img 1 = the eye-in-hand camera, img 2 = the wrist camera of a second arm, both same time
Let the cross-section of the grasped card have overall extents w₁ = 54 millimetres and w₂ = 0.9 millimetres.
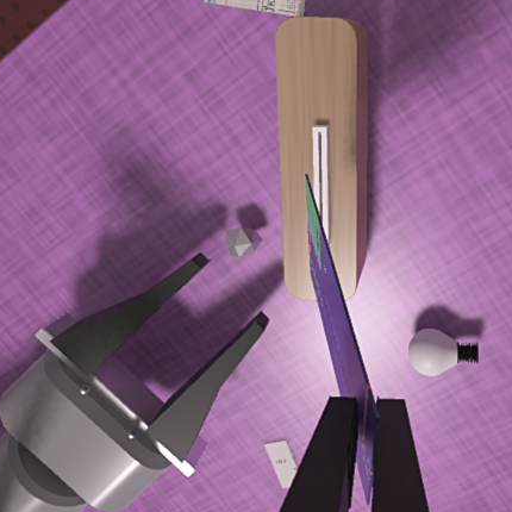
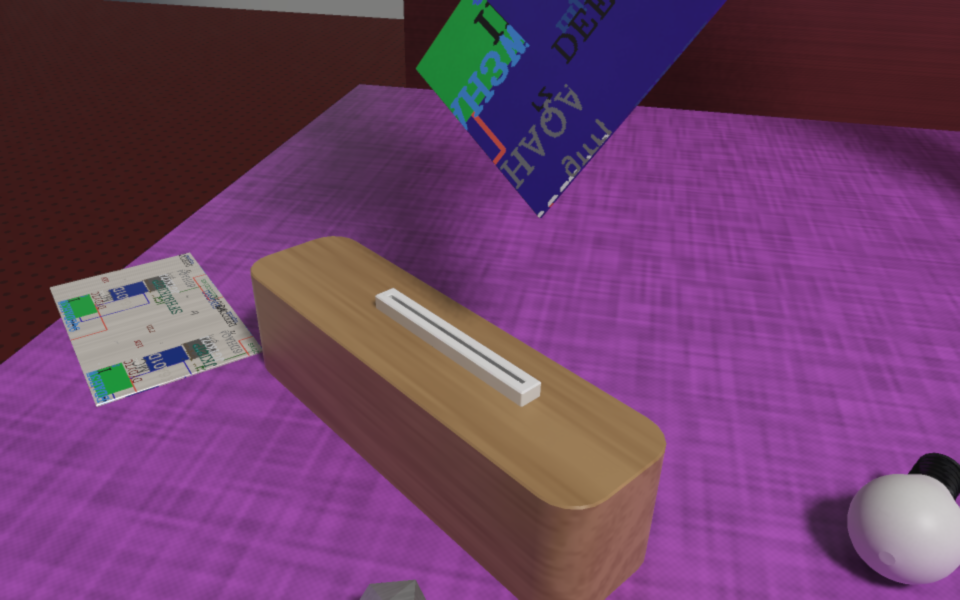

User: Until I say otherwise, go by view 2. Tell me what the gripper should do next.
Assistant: Tilt the grasped card's rear end 34.3 deg left and 3.4 deg away from the camera, pivoting on its tip. Shift the grasped card 5.5 mm left and 4.9 mm towards the camera. Then guide it straight in.
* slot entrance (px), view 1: [320, 188]
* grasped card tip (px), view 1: [308, 228]
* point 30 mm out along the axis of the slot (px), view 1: [304, 208]
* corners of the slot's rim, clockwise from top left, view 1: [318, 134], [321, 134], [322, 239], [320, 238]
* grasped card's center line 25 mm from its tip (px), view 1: [322, 279]
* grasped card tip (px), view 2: [474, 139]
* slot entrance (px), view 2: [451, 334]
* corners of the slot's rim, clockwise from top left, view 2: [390, 296], [393, 295], [522, 378], [519, 381]
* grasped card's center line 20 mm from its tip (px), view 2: [525, 71]
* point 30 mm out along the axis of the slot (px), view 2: [451, 233]
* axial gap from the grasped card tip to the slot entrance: 52.4 mm
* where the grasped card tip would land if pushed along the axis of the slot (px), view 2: [471, 324]
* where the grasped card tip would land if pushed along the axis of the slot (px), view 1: [335, 188]
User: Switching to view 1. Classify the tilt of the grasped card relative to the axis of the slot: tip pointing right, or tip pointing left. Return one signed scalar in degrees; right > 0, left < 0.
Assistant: -22.6
